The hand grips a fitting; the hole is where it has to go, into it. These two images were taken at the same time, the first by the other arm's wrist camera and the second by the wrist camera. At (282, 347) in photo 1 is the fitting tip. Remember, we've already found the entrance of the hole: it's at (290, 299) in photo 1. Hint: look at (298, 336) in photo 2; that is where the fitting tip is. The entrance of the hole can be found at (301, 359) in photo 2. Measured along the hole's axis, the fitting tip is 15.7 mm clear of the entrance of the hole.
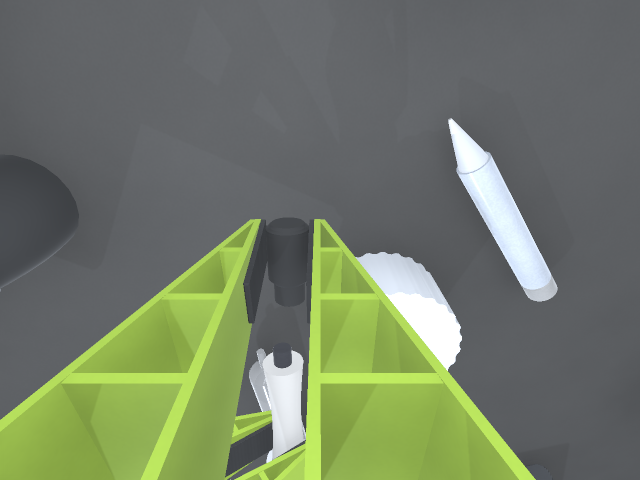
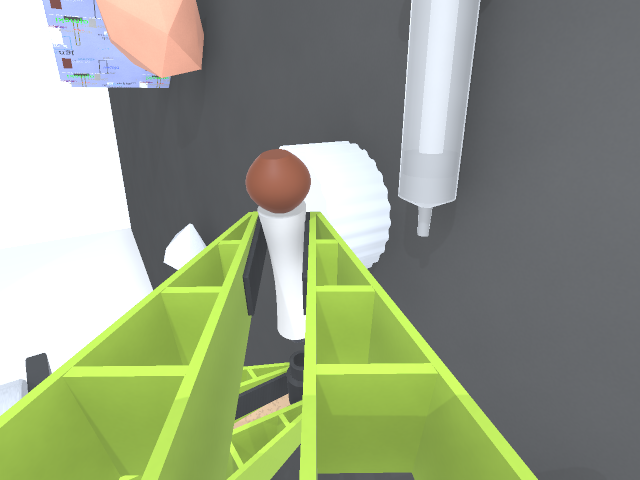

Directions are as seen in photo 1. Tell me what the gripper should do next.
Swing the fitting's rear end 2° away from the camera, pivoting on its leading end. Shift the fitting 3 mm right and 2 mm away from the camera. Then push it straight in.
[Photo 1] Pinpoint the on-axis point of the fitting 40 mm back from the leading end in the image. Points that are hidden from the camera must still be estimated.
(288, 446)
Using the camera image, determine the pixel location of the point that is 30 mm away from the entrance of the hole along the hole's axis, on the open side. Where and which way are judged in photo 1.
(292, 379)
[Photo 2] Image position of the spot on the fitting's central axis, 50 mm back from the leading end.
(280, 200)
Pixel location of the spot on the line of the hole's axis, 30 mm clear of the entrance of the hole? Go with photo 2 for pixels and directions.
(297, 296)
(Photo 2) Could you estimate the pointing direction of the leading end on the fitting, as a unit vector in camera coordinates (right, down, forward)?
[0.06, 0.84, 0.54]
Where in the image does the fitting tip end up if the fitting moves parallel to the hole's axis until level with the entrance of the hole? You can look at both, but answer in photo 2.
(300, 367)
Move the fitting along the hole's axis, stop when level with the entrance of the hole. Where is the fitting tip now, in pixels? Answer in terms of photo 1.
(279, 303)
